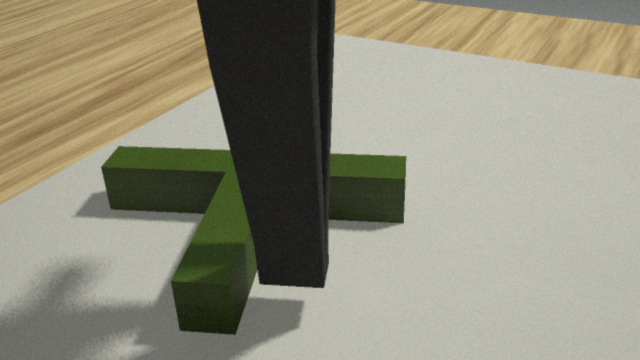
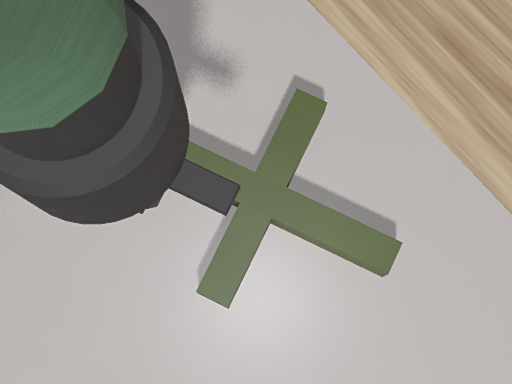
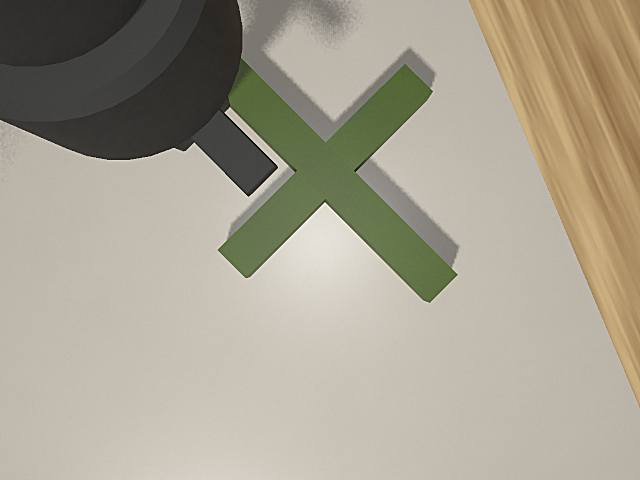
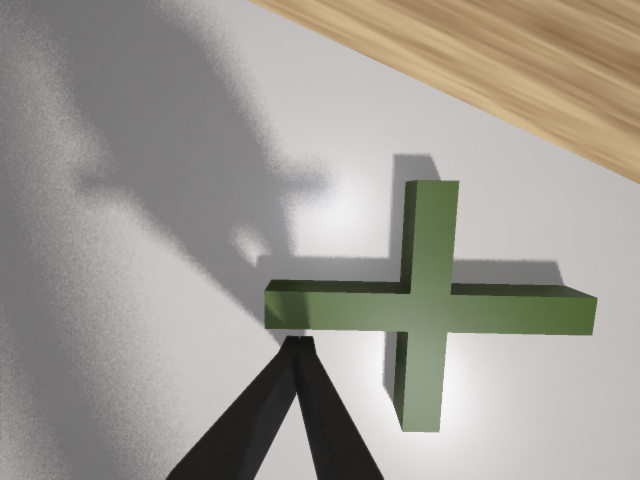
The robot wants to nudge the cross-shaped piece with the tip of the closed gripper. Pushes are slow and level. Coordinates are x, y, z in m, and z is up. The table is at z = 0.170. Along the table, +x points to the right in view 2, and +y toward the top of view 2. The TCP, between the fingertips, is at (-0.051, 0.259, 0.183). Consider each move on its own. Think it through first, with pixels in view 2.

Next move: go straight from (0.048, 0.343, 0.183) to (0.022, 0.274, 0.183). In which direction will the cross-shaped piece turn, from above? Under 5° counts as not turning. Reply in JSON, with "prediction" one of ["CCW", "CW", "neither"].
Center of mass: (262, 198)
Path: (322, 43) to (276, 164)
The line of the push goes through the center of mass.
That leaves almost no lever to turn it.
Answer: {"prediction": "neither"}

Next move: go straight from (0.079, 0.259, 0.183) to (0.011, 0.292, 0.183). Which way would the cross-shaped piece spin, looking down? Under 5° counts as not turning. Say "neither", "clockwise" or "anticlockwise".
Center of mass: (262, 198)
Path: (382, 191) to (255, 131)
Looking along the push, its line passes 0.031 m right of the center of mass.
Pushing on the right turns it counterclockwise.
Answer: anticlockwise

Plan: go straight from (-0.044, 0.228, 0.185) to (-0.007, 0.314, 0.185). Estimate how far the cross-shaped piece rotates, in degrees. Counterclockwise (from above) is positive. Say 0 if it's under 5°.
Center of mass: (262, 198)
Path: (151, 249) to (222, 91)
Looking along the push, its line passes 0.043 m left of the center of mass.
Pushing on the left turns it clockwise.
Answer: -40

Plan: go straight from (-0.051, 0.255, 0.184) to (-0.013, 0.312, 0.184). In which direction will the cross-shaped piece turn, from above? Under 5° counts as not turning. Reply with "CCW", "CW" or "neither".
Center of mass: (262, 198)
Path: (139, 199) to (212, 96)
Looking along the push, its line passes 0.054 m left of the center of mass.
Pushing on the left turns it clockwise.
Answer: CW

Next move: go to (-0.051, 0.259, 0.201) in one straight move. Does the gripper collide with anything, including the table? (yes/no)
Path of the gripper's tip: (140, 191) to (135, 185)
Height above the table: 0.013 m to 0.031 m
Nothing is in the way.
Answer: no

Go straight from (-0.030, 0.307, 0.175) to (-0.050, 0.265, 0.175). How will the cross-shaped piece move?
Center of mass: (262, 198)
Path: (182, 109) to (144, 182)
Looking along the push, its line passes 0.062 m right of the center of mass.
Pushing on the right turns it counterclockwise.
Answer: It slides, and turns counterclockwise by about 25° (seen from above).
